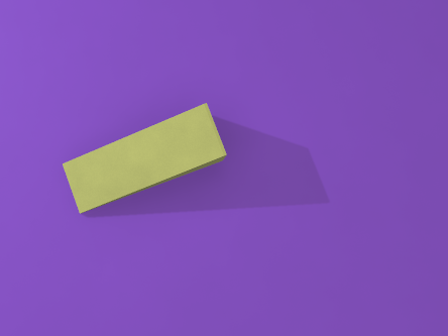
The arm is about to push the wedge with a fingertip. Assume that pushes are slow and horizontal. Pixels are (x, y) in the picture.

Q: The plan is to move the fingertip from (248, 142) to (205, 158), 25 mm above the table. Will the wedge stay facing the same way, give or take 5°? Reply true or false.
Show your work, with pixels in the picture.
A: In the picture, it goes mostly left.
The center of mass is at (162, 153).
The push's line passes below the center of mass.
Pushing left, below the center of mass, turns it clockwise.
Answer: false
